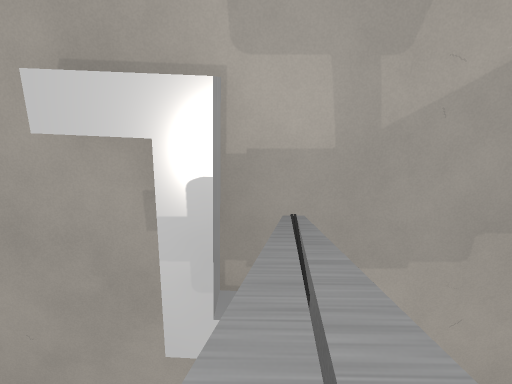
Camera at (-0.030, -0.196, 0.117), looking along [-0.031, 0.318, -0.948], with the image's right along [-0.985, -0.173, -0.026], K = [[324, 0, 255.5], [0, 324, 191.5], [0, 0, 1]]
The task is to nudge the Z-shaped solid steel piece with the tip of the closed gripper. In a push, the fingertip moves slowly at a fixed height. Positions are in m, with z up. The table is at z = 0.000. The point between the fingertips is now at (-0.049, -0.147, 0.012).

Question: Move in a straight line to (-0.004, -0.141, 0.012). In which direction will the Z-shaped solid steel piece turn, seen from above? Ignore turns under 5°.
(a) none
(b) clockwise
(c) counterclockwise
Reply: a

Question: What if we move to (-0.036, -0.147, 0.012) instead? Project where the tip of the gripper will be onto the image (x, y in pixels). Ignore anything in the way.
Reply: (257, 229)
